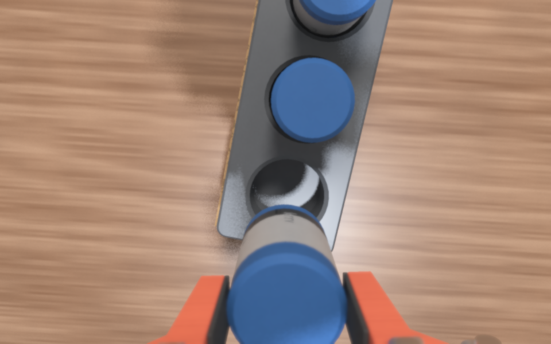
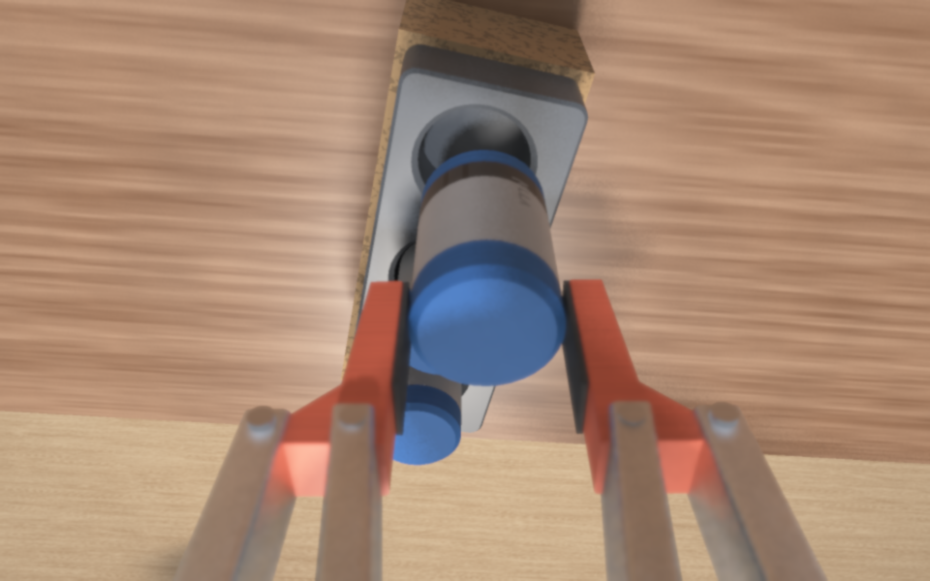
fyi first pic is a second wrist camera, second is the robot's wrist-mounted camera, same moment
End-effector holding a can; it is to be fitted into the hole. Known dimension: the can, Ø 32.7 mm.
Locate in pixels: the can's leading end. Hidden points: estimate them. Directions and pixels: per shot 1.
(284, 243)

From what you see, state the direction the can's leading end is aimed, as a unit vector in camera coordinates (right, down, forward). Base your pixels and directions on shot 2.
[0.00, -0.60, 0.80]

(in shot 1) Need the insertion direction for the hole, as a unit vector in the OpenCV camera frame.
[0.01, -0.18, 0.98]

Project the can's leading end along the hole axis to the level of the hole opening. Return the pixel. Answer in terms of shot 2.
(480, 138)

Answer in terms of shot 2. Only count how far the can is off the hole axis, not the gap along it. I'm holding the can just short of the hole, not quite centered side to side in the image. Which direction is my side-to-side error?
Rightward.

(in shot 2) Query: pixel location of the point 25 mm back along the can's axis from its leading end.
(484, 255)

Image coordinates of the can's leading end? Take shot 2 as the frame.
(482, 203)

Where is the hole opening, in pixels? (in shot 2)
(474, 164)

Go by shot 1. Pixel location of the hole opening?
(287, 197)

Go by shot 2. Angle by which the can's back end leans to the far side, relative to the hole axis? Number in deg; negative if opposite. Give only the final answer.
0

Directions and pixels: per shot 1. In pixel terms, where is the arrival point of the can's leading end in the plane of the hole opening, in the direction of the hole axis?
(283, 215)

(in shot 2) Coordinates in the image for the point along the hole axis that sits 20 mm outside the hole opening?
(474, 195)

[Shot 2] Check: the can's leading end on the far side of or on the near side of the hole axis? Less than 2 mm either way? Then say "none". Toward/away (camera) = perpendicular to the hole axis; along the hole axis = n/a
Near side

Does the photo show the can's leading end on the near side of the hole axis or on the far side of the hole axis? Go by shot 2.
Near side

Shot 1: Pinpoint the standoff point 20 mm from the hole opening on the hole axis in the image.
(287, 207)

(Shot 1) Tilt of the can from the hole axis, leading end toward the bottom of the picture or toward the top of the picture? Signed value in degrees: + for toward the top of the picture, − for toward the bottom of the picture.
0
